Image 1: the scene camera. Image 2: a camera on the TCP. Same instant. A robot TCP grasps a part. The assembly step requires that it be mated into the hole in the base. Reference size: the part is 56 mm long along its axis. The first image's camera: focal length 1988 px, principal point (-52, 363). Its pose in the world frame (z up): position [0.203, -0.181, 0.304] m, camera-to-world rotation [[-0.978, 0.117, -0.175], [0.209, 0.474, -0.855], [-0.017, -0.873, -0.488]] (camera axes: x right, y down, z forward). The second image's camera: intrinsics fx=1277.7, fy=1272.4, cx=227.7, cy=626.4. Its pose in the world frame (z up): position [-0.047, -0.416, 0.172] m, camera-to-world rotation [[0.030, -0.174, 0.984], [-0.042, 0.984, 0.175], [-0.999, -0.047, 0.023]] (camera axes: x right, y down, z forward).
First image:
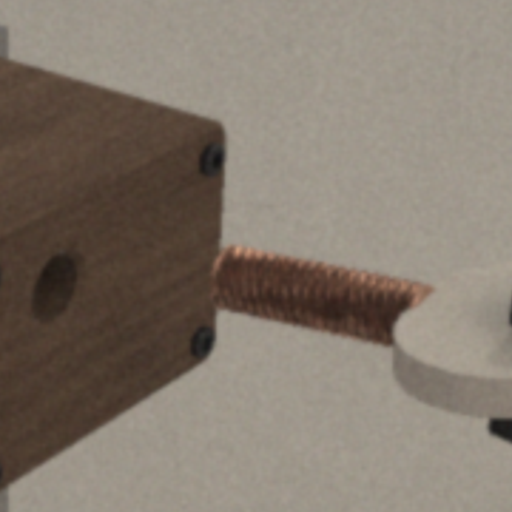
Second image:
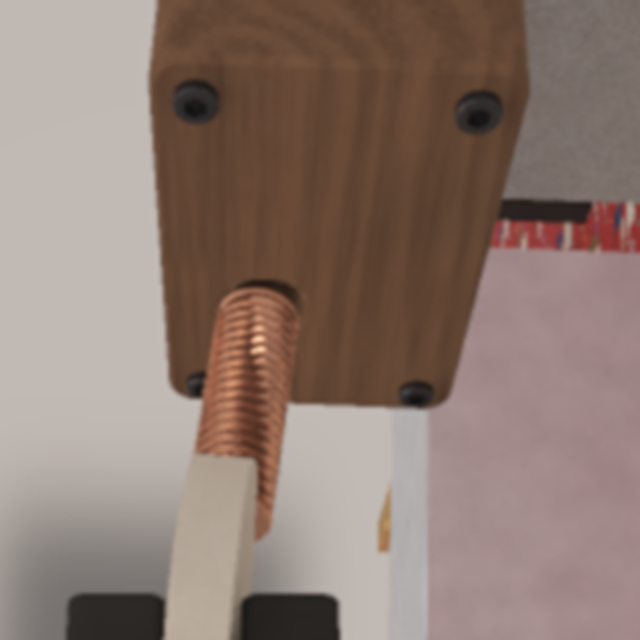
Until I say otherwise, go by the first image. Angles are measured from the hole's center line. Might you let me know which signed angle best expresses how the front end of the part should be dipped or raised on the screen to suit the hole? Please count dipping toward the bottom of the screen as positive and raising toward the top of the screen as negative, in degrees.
-7°
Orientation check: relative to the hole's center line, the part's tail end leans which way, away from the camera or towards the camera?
Away
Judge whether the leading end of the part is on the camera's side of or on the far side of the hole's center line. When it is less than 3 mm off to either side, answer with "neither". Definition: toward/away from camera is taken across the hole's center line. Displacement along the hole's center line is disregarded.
Far side
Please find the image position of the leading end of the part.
(224, 276)
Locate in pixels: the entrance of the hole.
(59, 290)
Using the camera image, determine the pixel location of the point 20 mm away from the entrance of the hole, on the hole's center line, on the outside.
(171, 333)
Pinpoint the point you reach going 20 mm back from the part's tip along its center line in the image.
(350, 303)
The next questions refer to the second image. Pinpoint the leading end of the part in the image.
(258, 316)
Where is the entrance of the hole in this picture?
(264, 310)
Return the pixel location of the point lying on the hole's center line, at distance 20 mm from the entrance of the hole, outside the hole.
(258, 429)
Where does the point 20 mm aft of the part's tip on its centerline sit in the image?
(239, 443)
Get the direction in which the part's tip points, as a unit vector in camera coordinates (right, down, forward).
[0.12, -0.84, 0.52]
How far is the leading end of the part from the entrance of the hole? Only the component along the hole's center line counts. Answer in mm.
16 mm
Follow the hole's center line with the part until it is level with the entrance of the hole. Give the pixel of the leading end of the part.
(263, 215)
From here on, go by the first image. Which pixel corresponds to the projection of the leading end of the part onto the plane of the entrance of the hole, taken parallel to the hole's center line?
(136, 245)
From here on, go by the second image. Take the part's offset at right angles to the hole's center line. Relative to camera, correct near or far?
Far
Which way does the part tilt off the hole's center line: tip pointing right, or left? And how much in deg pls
4° right
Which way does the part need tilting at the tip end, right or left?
Left
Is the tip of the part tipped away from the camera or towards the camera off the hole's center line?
Away
